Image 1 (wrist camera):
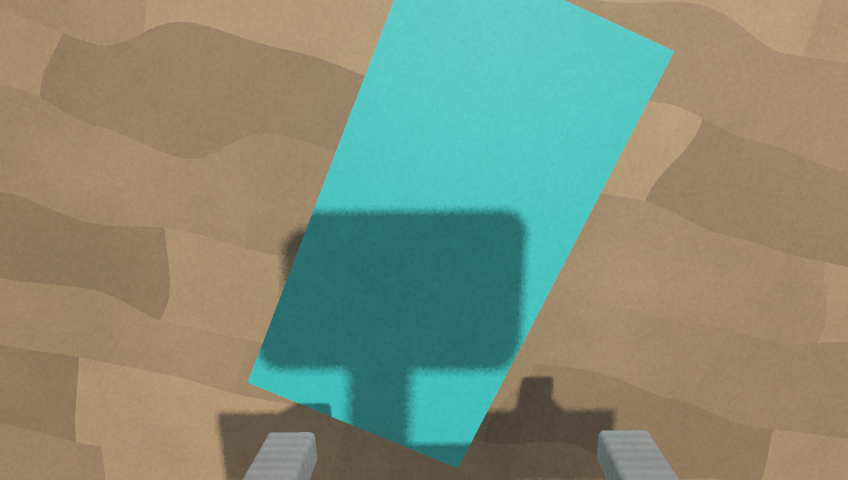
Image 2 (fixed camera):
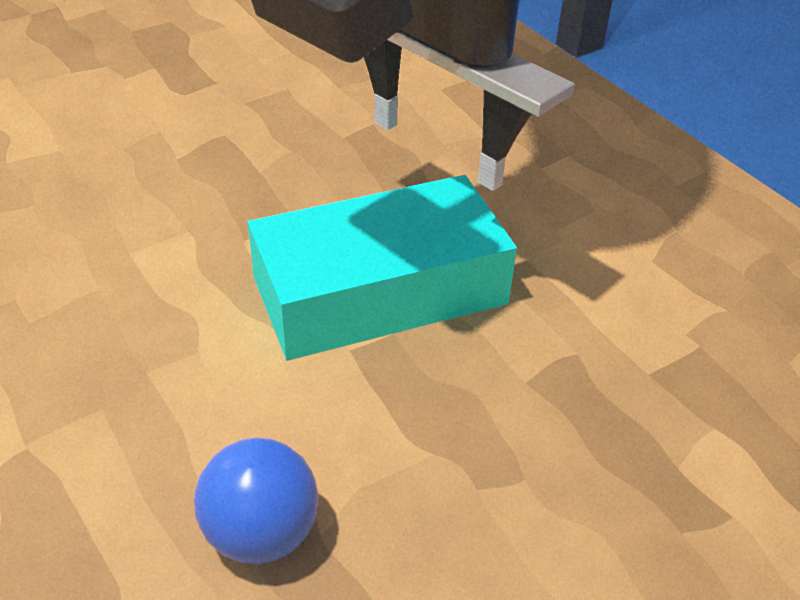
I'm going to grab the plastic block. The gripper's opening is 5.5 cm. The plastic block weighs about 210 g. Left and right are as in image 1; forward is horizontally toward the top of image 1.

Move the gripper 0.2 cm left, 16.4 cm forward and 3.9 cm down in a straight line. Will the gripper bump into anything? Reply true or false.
false
